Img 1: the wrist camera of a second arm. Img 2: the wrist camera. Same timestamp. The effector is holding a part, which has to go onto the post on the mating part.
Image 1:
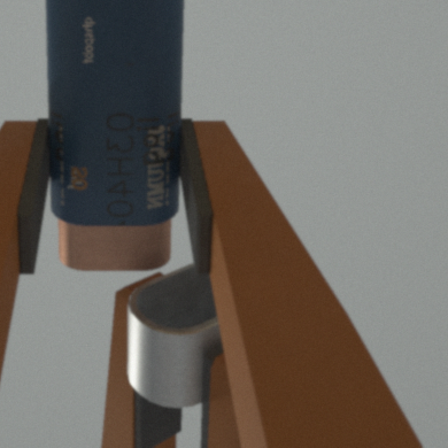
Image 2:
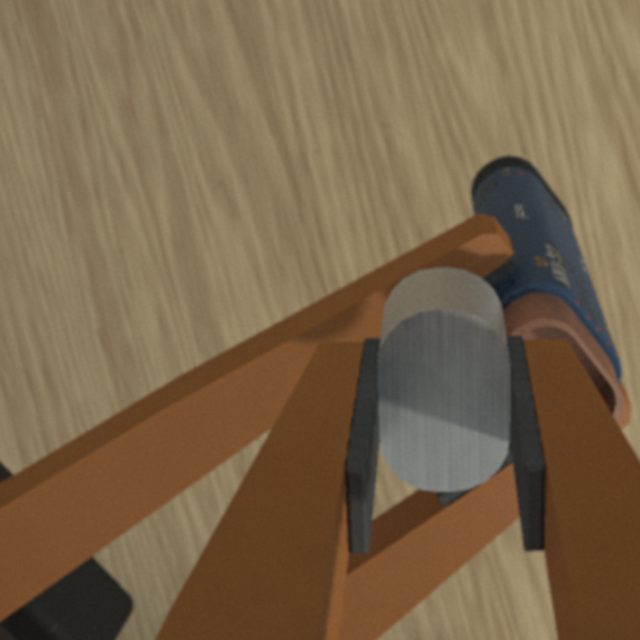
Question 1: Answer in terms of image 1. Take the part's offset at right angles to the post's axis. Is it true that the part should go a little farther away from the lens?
Yes

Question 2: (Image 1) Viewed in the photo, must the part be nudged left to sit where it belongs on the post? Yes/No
Yes
